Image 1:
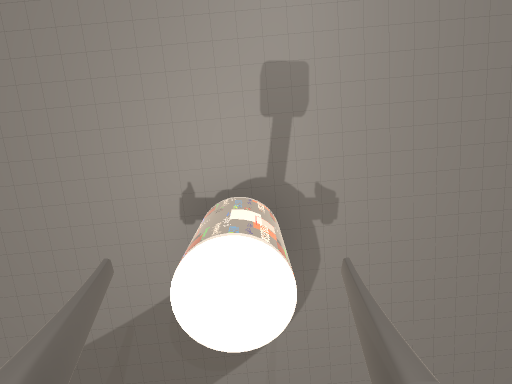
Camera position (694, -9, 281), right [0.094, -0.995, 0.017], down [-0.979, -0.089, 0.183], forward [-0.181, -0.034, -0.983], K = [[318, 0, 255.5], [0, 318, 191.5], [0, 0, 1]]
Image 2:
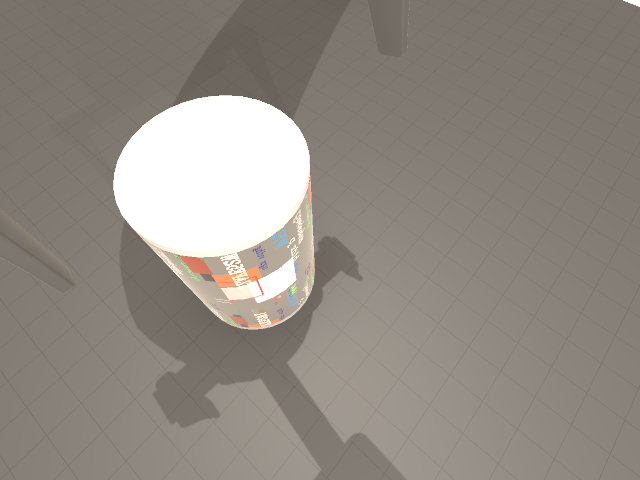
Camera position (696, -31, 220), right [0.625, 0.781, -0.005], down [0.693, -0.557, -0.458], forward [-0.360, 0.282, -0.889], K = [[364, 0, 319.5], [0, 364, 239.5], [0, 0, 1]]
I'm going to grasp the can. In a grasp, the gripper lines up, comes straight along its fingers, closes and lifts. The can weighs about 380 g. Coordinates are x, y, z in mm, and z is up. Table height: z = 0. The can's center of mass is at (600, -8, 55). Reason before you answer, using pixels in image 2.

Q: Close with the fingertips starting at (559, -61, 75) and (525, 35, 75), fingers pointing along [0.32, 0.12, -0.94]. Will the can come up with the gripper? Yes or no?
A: Open fingertips: (89, 215) and (225, 85)
Their height above the table: 75 mm
Way in: clear.
Between the pads: nothing. They close 16 mm to the side of it.
Answer: No
